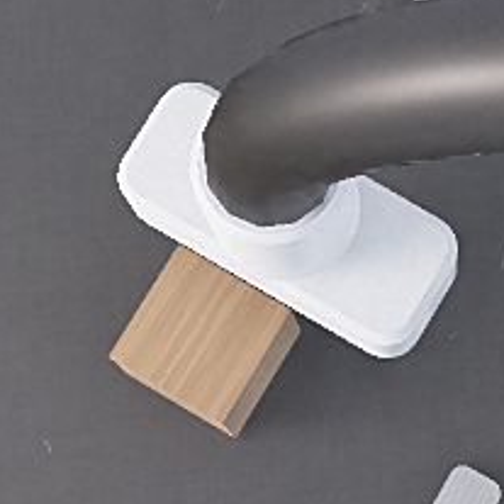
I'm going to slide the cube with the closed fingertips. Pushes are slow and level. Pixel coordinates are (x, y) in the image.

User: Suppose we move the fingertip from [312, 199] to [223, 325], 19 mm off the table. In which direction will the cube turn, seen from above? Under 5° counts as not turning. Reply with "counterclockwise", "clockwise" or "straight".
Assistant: straight
